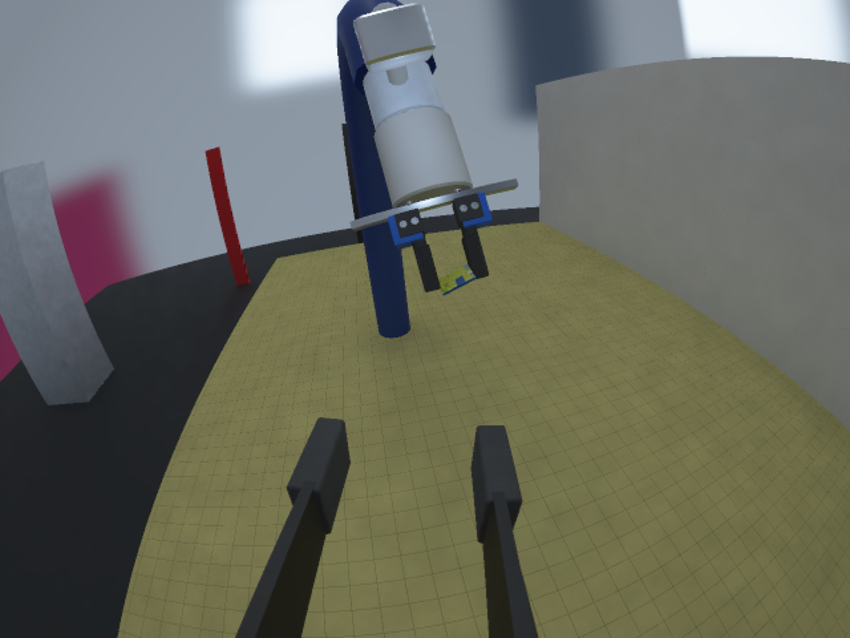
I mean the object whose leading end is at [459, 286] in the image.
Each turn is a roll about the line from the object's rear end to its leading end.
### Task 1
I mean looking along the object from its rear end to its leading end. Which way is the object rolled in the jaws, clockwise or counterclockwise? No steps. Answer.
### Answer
clockwise

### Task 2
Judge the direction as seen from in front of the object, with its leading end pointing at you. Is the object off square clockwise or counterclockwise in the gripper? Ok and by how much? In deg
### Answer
counterclockwise, 14°

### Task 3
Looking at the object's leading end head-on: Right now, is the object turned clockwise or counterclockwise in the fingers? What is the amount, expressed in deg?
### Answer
counterclockwise, 14°
